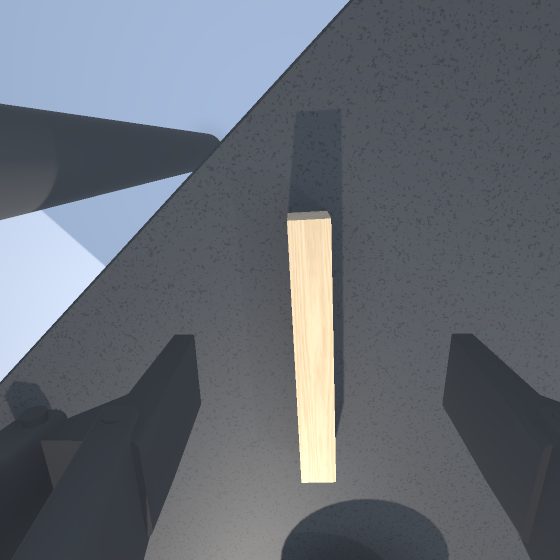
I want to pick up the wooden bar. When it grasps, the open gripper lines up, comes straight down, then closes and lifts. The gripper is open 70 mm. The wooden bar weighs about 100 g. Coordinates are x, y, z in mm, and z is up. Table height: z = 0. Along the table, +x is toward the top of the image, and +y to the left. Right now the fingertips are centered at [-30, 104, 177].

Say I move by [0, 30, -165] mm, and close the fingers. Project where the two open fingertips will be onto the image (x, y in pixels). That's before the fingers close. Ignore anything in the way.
[210, 240] and [312, 238]

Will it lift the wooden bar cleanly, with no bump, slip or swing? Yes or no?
No
